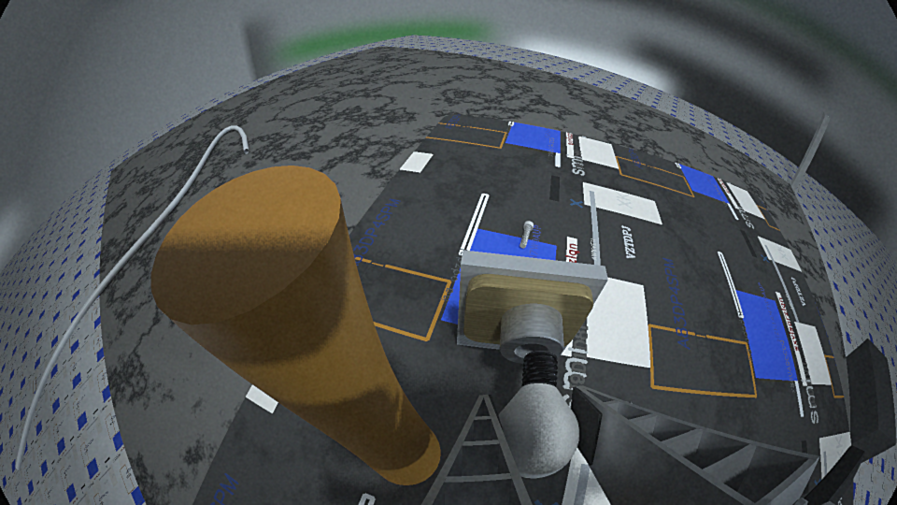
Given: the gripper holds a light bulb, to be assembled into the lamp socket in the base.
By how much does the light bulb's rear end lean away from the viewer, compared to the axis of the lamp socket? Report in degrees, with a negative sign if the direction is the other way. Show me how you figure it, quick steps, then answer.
If it were straight, the light bulb would be seen about 65° from end-on
It's seen about 63° from end-on
Its rear end leans 65 - 63 = 2° toward the viewer, so its leading end points away from the viewer
Answer: -2
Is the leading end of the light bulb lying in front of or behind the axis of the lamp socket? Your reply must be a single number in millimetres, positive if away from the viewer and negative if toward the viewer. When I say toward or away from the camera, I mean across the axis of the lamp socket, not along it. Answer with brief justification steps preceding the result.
Leading end at (540, 357), lamp socket at (531, 351)
Gap along the axis ≈ 4.0 mm
Pushed straight in, it lands at (540, 347)
Its miss has a component of 3.9 px toward the viewer
Scale that way ≈ 1.25 px/mm
Offset = 3.9 / 1.25 = 3.1 mm
Answer: -3.1
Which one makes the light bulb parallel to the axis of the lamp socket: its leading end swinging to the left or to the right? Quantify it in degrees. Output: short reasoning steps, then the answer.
Leading end at (540, 357)
30 mm back along its center line: (534, 443)
If it were straight, that would be at (538, 444)
The difference has a component of 3.7 px to the left
At about 3.3 px/mm, that's 3.7 / 3.3 = 1.1 mm
Its rear end leans asin(1.1 / 30) = 2° that way, so its leading end points to the right
Answer: left, 2°
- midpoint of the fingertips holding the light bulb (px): (531, 415)
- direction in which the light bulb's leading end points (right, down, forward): [0.19, -0.70, 0.69]
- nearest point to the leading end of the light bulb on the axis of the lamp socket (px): (531, 361)
